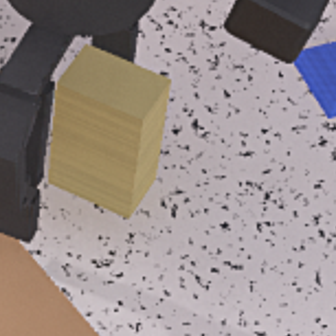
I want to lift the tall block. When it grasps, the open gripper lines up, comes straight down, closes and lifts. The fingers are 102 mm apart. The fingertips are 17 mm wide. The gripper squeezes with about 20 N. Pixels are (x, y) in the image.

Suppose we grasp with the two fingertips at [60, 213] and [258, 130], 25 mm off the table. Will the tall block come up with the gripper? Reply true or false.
false
